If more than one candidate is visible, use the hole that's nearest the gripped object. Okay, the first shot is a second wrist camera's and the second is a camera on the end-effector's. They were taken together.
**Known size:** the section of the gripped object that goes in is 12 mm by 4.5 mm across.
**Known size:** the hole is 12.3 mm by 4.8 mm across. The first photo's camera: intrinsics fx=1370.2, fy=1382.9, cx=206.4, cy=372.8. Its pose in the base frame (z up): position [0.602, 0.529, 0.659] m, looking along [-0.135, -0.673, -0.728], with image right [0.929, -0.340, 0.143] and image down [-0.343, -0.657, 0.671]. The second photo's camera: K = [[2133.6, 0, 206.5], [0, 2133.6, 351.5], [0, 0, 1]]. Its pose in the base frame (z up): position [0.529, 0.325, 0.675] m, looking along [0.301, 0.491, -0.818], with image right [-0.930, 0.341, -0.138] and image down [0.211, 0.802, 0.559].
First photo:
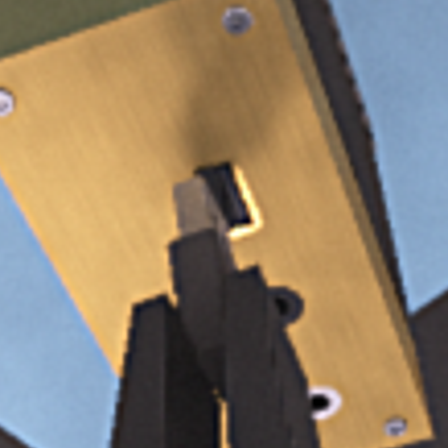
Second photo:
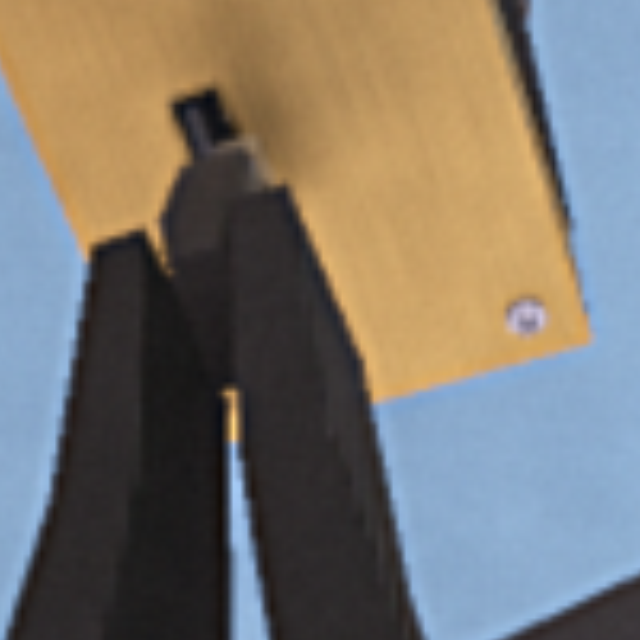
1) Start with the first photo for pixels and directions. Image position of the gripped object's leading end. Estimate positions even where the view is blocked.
(200, 206)

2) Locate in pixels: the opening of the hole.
(227, 198)

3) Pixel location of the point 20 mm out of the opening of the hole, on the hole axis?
(235, 289)

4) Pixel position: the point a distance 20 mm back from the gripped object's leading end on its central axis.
(218, 315)

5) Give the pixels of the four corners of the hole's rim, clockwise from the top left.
(197, 171), (229, 161), (256, 224), (226, 233)

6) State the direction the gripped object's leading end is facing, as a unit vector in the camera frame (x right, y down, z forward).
[-0.12, -0.79, 0.60]

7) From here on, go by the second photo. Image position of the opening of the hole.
(214, 150)

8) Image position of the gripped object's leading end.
(256, 196)

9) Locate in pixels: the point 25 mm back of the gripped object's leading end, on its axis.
(227, 297)

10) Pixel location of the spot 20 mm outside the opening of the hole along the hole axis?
(206, 253)

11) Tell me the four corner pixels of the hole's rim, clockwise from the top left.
(168, 102), (216, 87), (258, 196), (212, 210)

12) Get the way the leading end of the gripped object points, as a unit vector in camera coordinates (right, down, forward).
[0.12, -0.41, 0.91]

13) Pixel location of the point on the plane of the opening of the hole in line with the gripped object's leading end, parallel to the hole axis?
(257, 173)

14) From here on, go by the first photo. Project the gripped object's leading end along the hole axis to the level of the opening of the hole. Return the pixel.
(199, 185)

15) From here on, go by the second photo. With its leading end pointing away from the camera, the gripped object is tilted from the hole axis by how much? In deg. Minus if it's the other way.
8

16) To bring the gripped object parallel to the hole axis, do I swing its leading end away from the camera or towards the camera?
towards

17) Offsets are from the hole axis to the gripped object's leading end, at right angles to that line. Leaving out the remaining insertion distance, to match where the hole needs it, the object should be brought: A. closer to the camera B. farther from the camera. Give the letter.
A

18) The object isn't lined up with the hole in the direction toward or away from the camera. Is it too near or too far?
Too far

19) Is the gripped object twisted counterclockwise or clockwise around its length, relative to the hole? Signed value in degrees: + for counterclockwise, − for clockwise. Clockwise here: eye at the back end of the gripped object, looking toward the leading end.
1
